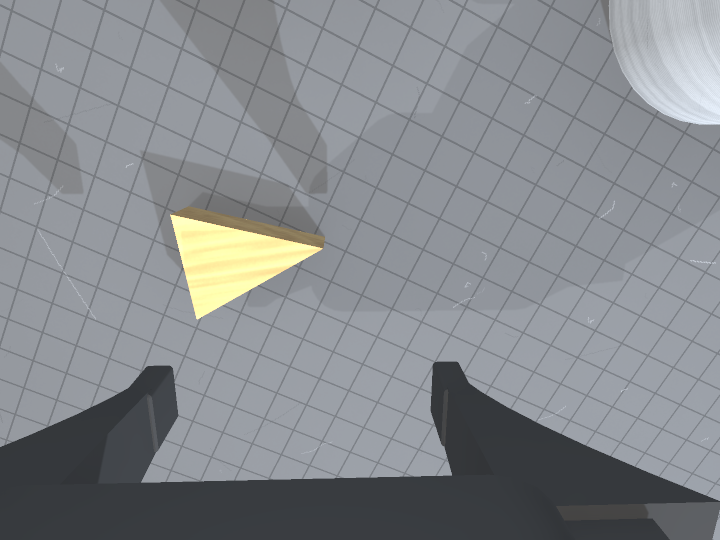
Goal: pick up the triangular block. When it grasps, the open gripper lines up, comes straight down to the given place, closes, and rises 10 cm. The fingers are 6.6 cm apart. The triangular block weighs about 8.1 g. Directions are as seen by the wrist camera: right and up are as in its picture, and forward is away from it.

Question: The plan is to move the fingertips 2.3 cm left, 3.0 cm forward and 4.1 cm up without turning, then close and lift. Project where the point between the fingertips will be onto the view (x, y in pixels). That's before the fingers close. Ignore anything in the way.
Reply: [243, 239]

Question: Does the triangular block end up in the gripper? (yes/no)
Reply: yes

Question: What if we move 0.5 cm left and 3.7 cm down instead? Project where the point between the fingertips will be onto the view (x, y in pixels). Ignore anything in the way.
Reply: [285, 530]

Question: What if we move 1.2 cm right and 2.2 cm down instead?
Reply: [352, 472]

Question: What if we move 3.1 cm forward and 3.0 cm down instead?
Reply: [316, 458]

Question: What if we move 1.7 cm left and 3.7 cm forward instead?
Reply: [267, 361]

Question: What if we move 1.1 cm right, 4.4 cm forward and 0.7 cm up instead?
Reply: [352, 336]

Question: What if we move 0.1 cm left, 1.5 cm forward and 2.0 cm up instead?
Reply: [307, 308]
